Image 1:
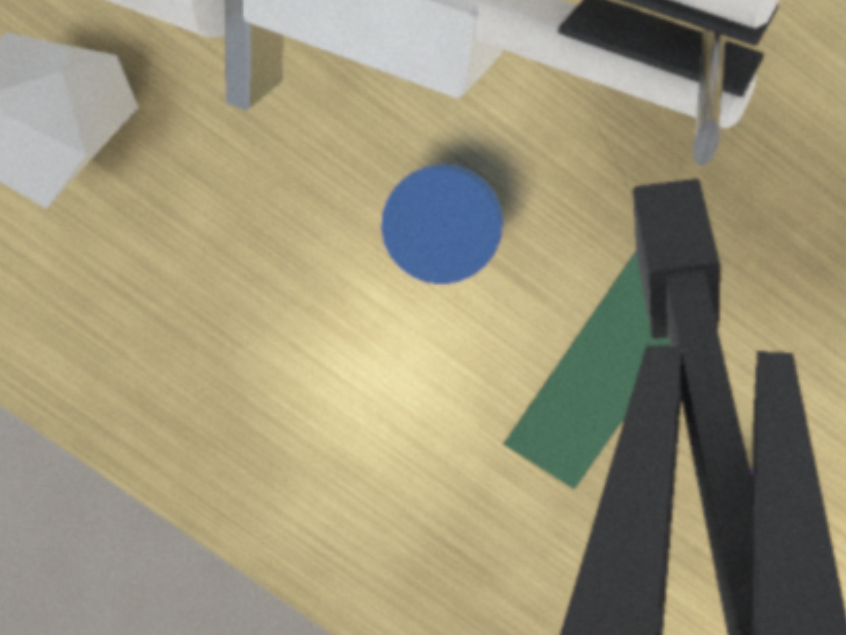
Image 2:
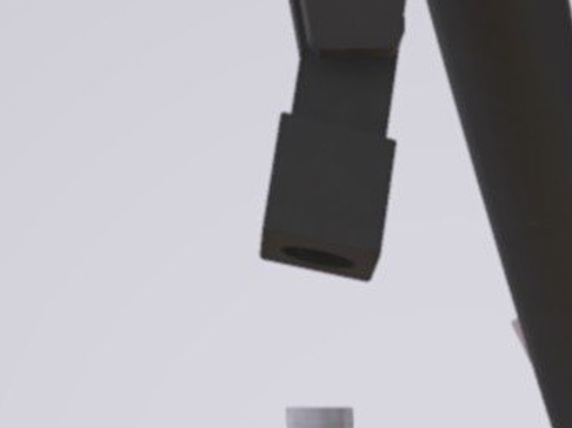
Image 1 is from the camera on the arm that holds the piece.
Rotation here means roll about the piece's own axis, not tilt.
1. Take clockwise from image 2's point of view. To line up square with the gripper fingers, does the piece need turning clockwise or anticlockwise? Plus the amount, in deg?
anticlockwise, 0.6°
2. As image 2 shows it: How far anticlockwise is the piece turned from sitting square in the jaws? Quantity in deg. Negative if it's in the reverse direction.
-0.6
